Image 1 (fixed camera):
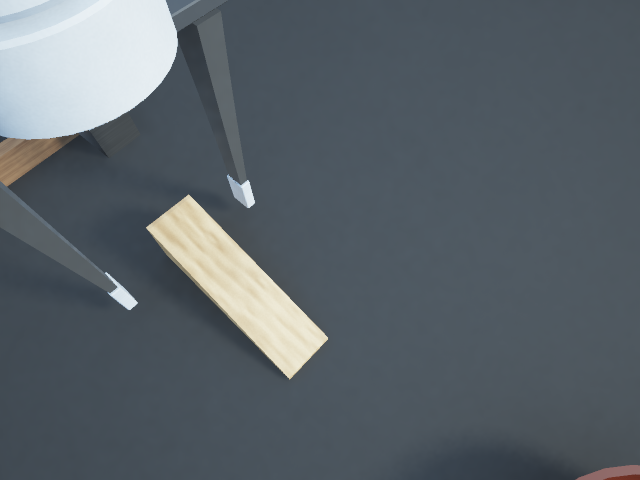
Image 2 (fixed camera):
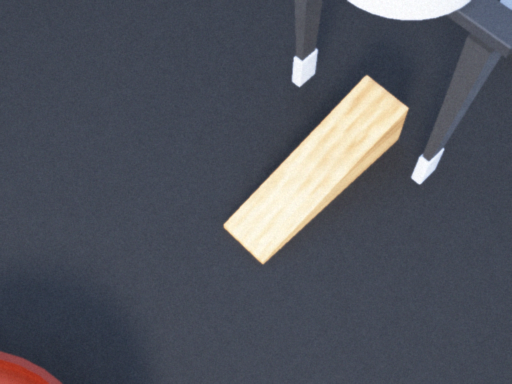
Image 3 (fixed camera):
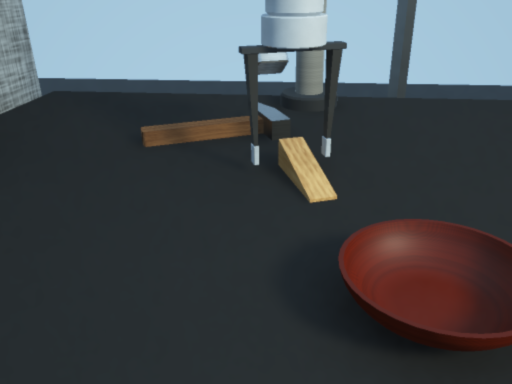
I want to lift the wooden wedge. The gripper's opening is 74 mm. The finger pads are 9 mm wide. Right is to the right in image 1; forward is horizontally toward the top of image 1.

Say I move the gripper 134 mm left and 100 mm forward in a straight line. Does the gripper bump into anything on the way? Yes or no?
Yes
